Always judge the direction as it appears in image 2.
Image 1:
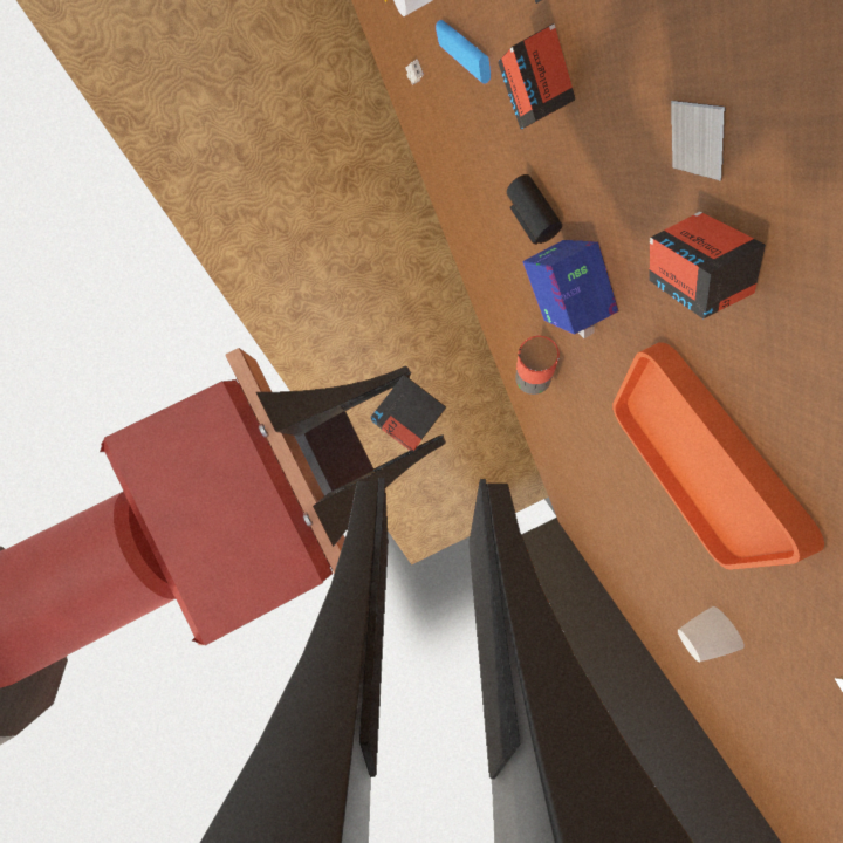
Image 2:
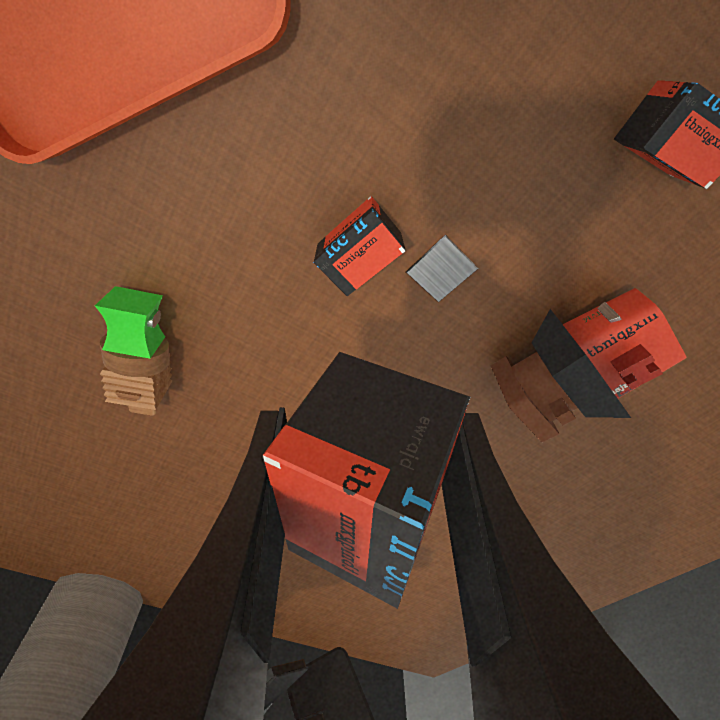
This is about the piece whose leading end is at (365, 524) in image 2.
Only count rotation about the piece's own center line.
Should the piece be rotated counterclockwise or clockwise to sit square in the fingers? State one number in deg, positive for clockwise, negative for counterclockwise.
-25.4
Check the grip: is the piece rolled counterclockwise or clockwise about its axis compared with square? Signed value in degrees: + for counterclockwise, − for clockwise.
-25.4
